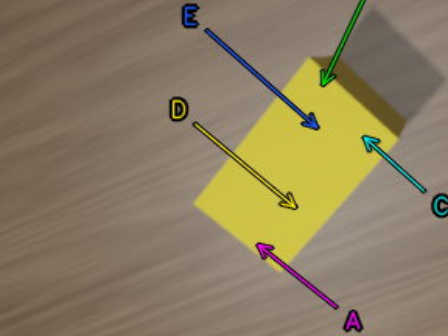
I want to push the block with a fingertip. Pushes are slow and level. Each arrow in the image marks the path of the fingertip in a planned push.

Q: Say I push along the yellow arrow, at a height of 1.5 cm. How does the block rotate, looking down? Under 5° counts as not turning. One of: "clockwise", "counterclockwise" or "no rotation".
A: counterclockwise
